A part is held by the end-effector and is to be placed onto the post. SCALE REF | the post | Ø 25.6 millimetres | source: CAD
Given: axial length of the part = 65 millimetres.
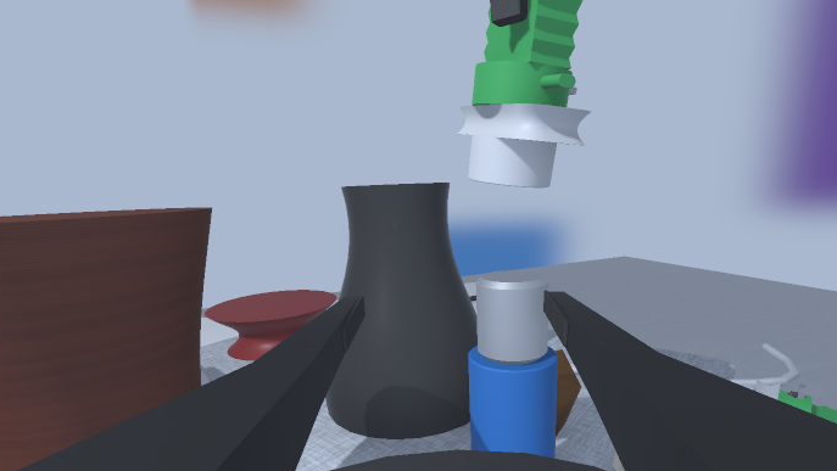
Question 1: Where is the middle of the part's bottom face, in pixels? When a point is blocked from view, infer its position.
(508, 182)

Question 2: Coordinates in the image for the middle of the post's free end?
(512, 276)

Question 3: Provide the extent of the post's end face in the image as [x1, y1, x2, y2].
[481, 270, 543, 282]

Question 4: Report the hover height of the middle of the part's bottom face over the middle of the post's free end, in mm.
32.1 mm

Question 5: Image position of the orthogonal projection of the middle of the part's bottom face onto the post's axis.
(511, 181)

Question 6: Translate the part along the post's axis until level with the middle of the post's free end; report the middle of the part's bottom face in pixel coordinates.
(508, 266)

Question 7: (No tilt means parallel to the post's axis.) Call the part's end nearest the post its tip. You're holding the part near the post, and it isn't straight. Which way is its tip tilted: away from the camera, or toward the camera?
away

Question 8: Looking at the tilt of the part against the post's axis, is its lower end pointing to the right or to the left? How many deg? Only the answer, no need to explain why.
left, 8.1°

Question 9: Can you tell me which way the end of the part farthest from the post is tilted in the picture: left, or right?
Right

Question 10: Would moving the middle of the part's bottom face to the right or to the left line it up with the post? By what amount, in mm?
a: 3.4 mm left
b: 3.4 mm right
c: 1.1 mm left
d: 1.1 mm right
d

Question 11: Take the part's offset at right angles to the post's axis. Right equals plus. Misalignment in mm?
-1.1 mm

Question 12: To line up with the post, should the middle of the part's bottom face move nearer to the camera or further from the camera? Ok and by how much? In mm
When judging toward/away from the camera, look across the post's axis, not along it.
nearer, 19.2 mm

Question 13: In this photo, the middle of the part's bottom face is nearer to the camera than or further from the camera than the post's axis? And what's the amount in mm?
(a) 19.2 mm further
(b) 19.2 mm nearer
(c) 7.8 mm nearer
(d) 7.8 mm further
a
